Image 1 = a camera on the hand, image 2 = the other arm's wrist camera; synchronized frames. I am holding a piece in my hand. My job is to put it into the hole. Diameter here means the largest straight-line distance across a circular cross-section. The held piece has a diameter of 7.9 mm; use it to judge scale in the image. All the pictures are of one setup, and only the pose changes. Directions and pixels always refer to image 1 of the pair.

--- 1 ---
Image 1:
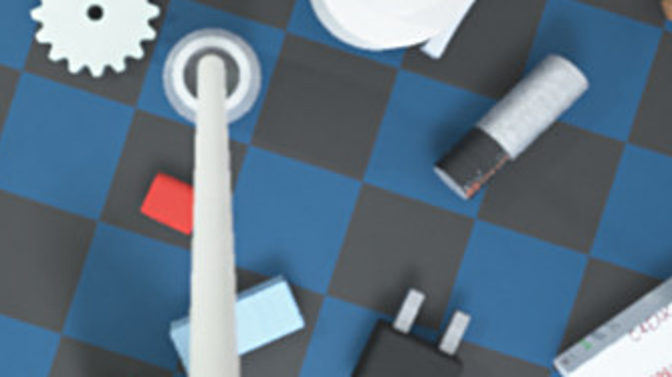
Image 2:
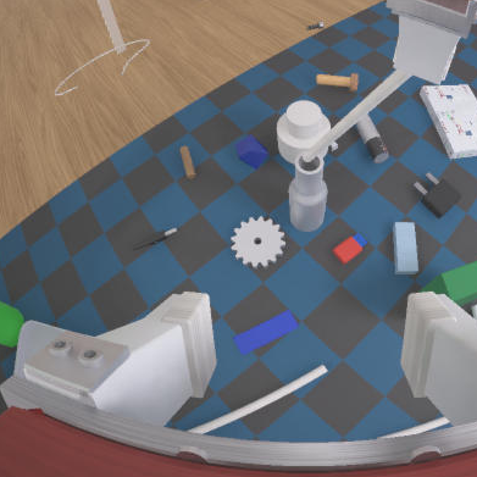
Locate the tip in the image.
[211, 67]
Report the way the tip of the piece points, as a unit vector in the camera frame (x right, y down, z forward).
[-0.01, -0.45, 0.89]
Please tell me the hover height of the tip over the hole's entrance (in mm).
4.6

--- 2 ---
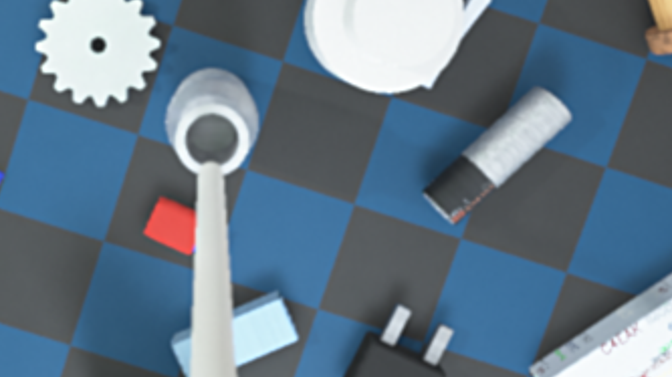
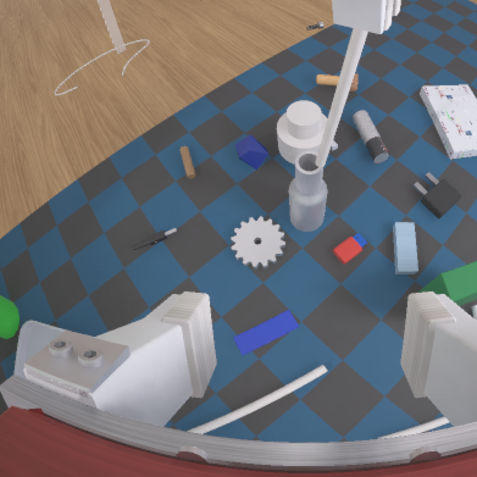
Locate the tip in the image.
[210, 174]
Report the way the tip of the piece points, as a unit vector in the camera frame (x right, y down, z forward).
[-0.01, -0.20, 0.98]
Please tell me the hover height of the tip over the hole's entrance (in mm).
6.1

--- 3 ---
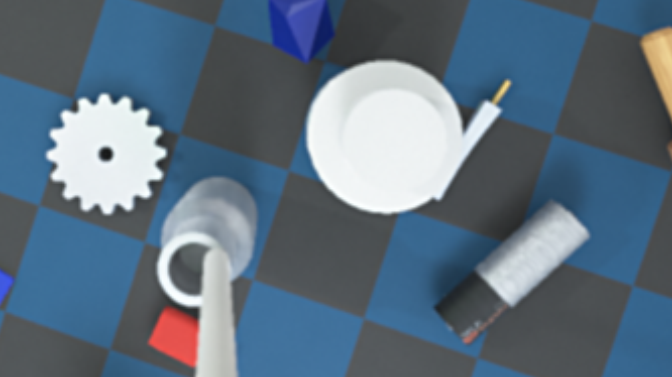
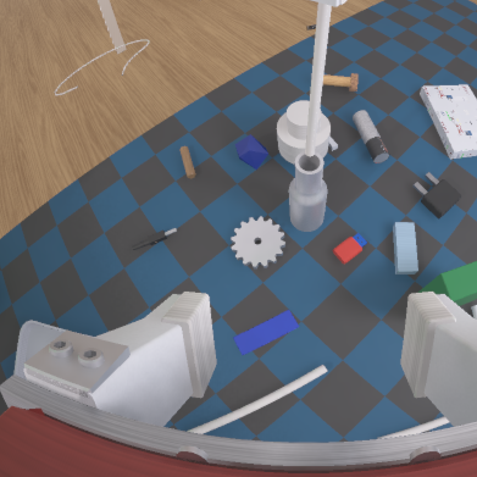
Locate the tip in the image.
[216, 260]
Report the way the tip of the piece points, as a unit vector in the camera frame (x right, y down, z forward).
[0.00, 0.00, 1.00]
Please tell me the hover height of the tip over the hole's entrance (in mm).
1.9

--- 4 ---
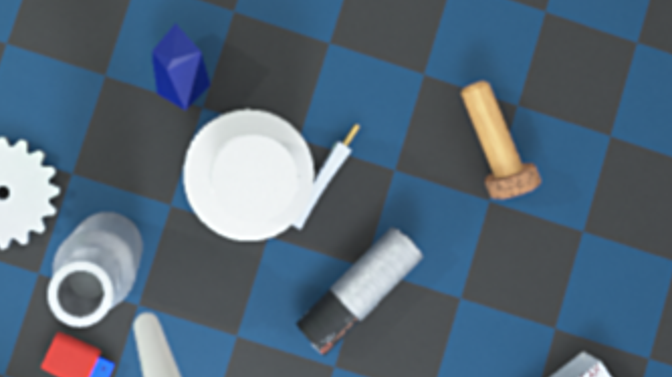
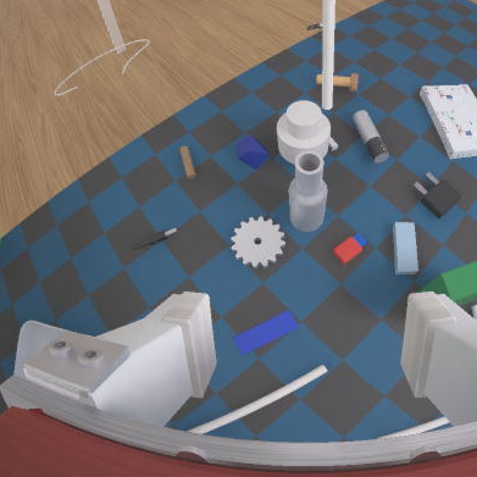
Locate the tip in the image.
[146, 325]
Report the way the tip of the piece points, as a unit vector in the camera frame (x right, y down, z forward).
[-0.15, 0.14, 0.98]
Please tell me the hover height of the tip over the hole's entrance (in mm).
41.4

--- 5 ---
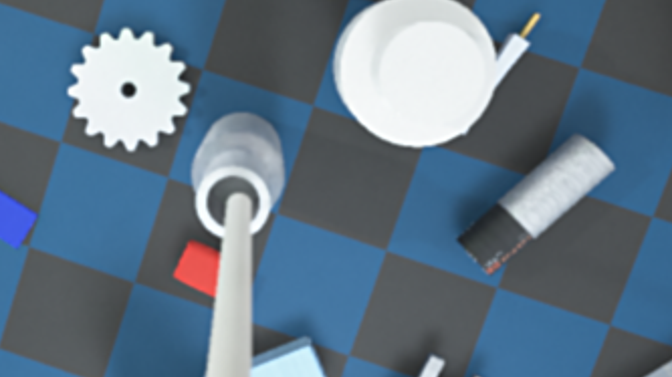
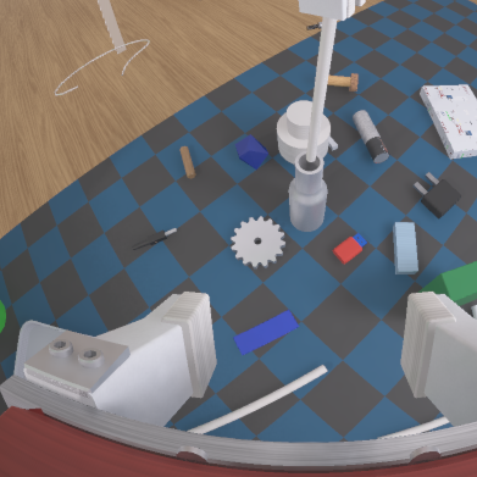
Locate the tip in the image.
[239, 205]
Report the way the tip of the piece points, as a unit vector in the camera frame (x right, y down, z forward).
[0.05, -0.13, 0.99]
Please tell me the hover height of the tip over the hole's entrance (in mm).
3.2

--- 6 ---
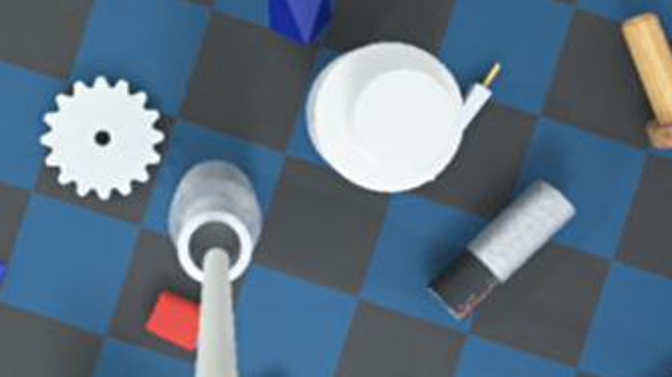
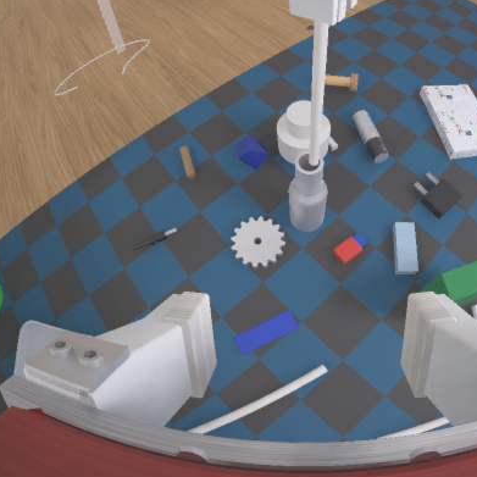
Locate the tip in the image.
[216, 260]
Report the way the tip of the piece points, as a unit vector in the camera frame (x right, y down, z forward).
[0.00, 0.00, 1.00]
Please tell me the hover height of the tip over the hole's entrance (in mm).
2.5
